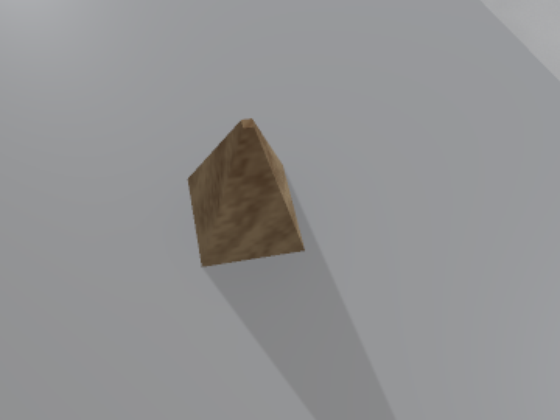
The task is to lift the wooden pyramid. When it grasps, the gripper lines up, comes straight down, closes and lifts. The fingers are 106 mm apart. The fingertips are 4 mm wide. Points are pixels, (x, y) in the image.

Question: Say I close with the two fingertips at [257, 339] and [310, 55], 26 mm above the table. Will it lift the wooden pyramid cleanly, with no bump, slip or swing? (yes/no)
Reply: no
